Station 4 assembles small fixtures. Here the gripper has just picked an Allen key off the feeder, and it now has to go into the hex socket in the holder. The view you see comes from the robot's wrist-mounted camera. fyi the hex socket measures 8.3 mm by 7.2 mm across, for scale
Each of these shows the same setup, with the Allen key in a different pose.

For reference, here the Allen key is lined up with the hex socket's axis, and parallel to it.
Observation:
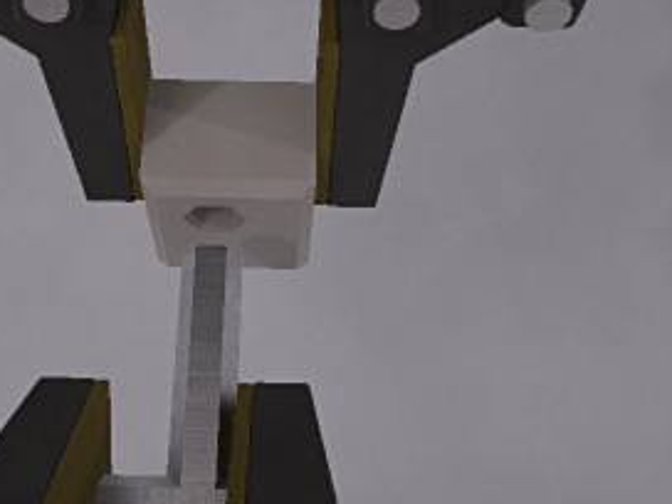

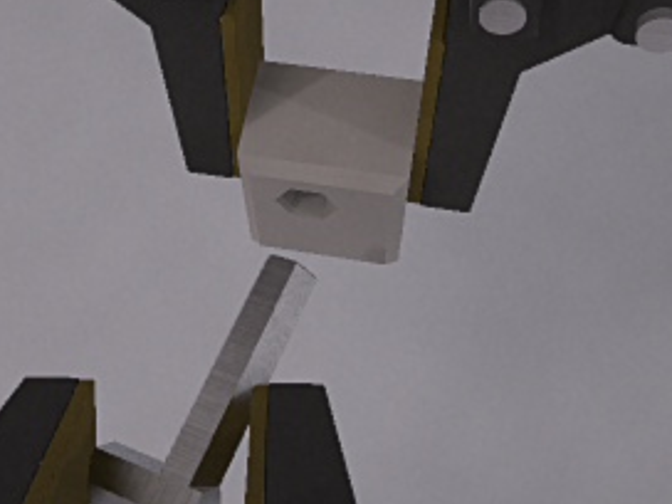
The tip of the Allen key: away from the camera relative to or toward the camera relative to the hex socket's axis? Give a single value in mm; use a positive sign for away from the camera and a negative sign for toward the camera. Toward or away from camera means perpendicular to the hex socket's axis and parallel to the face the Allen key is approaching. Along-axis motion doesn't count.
-1.4
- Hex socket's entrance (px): [306, 204]
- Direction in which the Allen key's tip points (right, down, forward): [0.42, -0.81, 0.40]
